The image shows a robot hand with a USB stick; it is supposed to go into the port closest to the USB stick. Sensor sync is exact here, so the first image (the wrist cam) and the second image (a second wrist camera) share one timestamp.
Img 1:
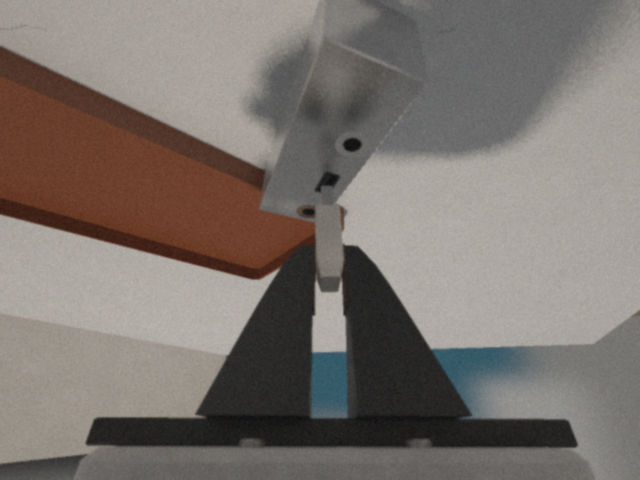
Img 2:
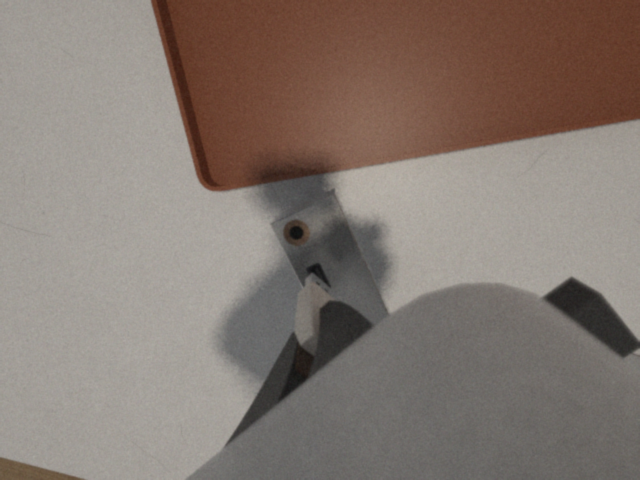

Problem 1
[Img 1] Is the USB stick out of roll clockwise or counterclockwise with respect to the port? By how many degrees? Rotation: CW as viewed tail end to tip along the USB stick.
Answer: Counterclockwise, 21°
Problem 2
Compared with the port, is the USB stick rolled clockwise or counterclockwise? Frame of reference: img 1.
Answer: Counterclockwise
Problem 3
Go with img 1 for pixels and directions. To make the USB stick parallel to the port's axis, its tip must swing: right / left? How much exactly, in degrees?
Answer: Right, 3°
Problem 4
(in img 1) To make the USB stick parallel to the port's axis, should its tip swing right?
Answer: Yes
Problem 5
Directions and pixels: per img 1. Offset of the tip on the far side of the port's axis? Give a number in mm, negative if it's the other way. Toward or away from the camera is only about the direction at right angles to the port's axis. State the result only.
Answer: -0.1
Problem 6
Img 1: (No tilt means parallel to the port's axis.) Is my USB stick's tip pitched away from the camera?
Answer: Yes.
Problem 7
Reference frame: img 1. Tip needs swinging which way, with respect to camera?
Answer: Toward the camera.
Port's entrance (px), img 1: (327, 183)
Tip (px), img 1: (326, 196)
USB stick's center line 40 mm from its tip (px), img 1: (329, 281)
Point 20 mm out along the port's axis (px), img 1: (325, 223)
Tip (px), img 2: (318, 283)
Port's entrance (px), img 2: (318, 278)
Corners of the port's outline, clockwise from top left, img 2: (308, 268), (317, 264), (329, 287), (319, 291)
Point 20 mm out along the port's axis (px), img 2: (316, 296)
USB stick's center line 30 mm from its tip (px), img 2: (319, 326)
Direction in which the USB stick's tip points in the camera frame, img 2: [-0.01, -0.38, 0.92]
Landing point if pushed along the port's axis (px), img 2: (319, 278)
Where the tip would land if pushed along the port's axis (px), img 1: (326, 183)
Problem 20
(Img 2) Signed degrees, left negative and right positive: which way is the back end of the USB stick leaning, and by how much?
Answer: +4°
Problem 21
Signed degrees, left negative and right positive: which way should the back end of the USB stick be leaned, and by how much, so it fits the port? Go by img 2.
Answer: -4°
